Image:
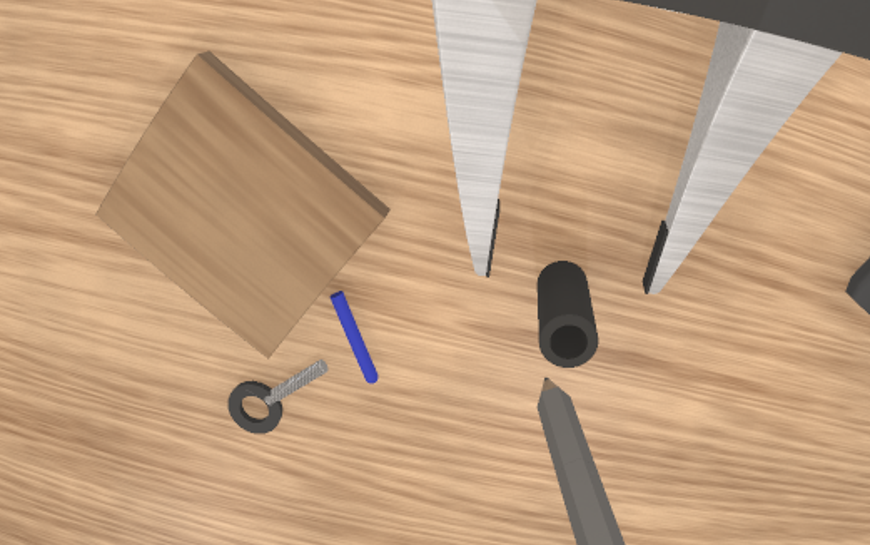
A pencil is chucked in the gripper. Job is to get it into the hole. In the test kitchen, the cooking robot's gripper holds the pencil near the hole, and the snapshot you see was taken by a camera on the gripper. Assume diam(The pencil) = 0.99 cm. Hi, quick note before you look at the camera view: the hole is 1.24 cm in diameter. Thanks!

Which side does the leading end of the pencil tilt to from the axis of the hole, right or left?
Left

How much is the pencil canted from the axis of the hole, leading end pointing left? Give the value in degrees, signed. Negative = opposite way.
7

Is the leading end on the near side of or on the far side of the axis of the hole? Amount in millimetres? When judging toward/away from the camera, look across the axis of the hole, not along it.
0 mm
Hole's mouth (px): (568, 342)
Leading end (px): (546, 378)
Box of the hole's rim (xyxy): [550, 325, 587, 358]
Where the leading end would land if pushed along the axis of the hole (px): (544, 343)
